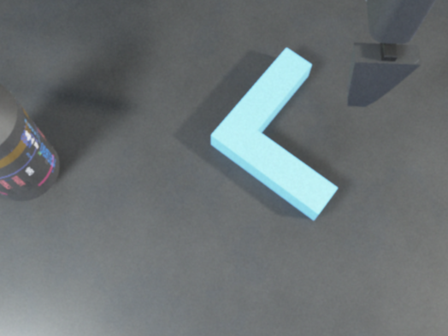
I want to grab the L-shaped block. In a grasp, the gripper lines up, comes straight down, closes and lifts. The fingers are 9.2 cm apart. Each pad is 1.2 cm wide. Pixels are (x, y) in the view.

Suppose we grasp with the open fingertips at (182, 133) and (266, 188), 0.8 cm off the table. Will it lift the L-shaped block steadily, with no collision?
No
